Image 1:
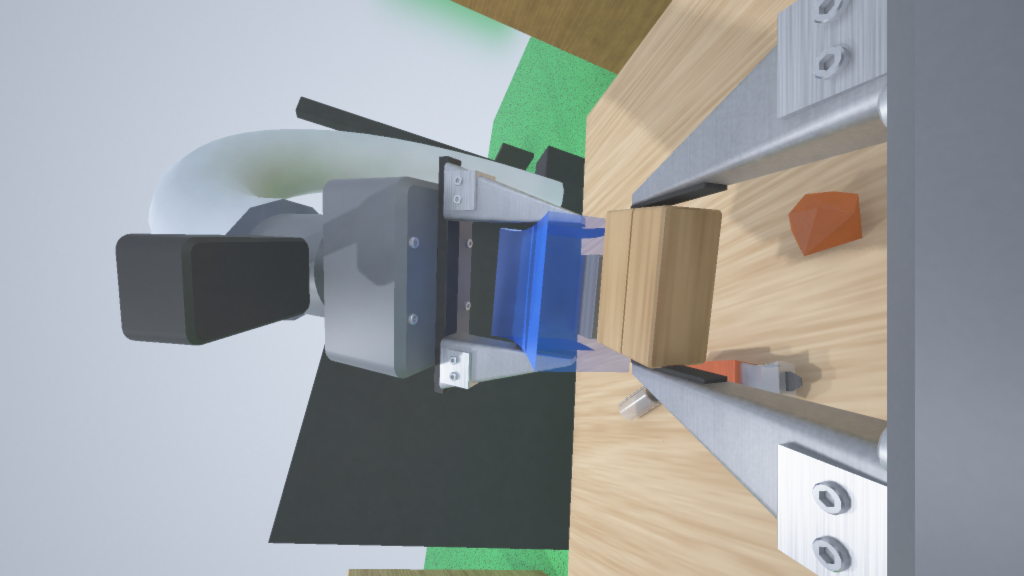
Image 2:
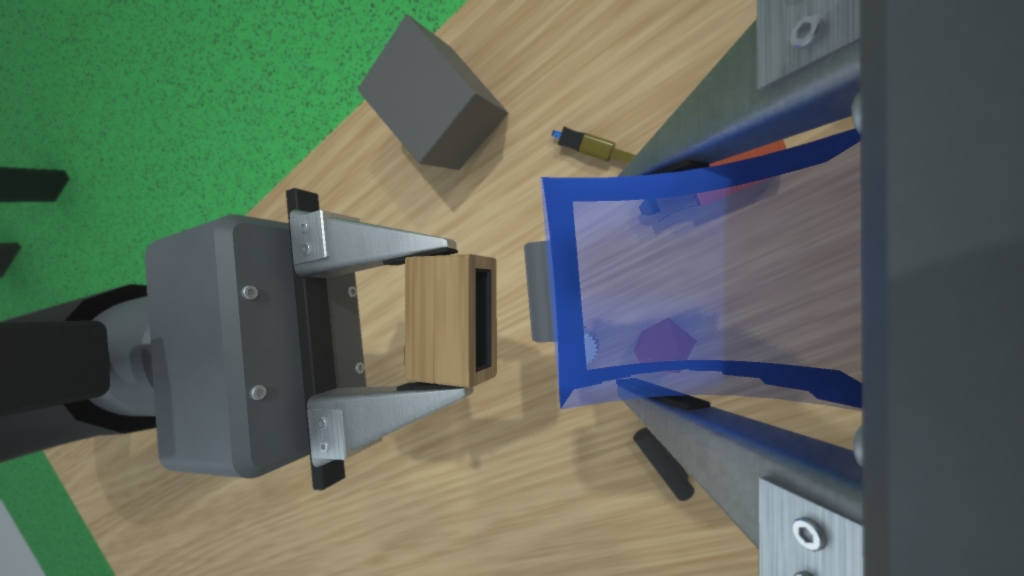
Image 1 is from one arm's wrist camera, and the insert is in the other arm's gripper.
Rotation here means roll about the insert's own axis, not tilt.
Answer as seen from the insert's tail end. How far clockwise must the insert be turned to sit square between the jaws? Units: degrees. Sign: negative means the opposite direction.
3
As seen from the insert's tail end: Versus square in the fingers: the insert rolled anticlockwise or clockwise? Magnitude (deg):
3 deg anticlockwise
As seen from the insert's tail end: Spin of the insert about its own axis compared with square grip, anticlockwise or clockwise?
anticlockwise
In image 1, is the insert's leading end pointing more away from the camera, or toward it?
toward
